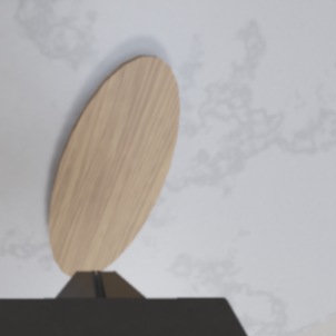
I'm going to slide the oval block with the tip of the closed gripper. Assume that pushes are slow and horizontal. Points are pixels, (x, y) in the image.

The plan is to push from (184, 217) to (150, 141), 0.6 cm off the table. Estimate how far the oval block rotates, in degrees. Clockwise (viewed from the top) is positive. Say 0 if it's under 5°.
-20
